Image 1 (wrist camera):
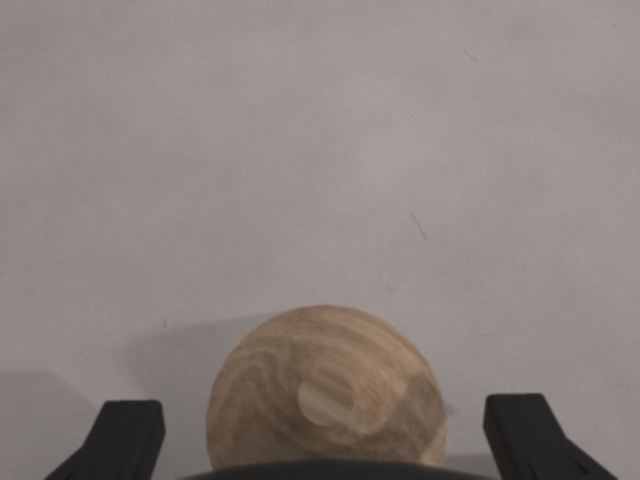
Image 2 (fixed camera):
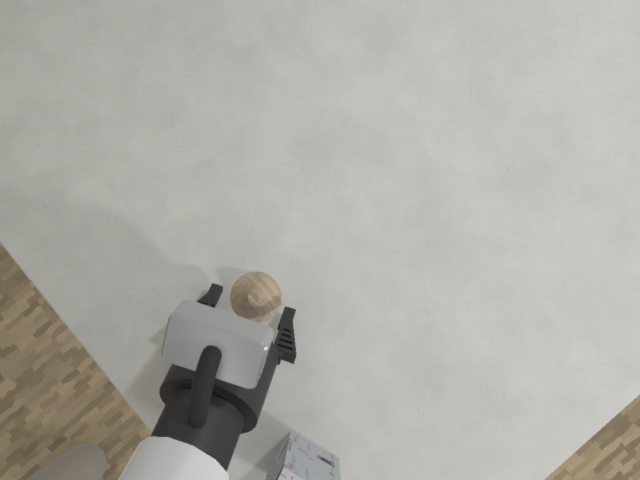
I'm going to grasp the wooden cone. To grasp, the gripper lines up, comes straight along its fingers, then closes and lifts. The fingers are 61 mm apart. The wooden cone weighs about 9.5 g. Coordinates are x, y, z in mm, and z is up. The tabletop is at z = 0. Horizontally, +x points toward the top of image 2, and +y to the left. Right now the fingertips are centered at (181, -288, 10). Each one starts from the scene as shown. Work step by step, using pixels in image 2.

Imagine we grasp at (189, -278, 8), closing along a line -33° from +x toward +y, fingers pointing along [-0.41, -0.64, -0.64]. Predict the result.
Open fingertips: (225, 317) and (260, 263)
Their height above the table: 8 mm
Way in: clear.
The fingers overlap it by 3 mm from their tips.
They meet a corner or a slope.
That's too steep for friction to hold.
Answer: It slips out as the fingers close.

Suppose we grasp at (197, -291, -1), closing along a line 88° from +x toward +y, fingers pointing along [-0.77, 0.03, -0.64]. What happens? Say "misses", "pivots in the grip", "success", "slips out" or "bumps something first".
Open fingertips: (226, 280) and (289, 283)
Their height above the table: -1 mm
Way in: a finger hits the table at (217, 272).
Answer: bumps something first

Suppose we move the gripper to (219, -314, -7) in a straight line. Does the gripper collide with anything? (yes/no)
Path of the gripper's tip: (253, 298) to (282, 259)
Height above the table: 10 mm to -7 mm
After 21 mm, a finger hits the table at (305, 297).
Answer: yes
